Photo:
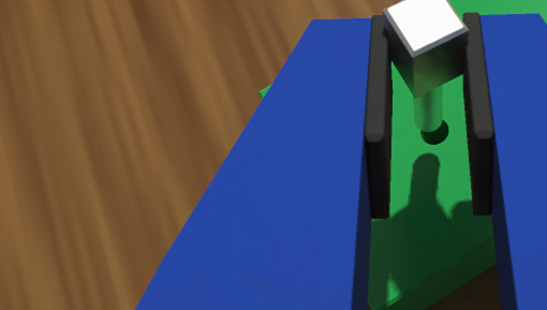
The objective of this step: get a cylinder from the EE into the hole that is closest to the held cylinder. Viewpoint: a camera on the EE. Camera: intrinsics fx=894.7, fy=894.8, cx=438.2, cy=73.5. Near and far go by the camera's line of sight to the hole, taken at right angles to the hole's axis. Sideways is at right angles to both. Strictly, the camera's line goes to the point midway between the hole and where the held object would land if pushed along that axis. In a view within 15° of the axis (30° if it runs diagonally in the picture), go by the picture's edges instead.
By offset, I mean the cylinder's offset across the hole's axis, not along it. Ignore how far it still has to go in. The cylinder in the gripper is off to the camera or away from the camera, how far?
To the camera, 1.4 mm.

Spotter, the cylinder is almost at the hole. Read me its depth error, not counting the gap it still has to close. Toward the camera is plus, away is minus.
+1.4 mm

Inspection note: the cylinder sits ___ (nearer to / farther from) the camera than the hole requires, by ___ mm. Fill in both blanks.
Nearer to, 1.4 mm

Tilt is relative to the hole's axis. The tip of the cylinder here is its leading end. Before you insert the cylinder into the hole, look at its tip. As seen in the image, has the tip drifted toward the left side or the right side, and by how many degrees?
The left side, 10.8 degrees
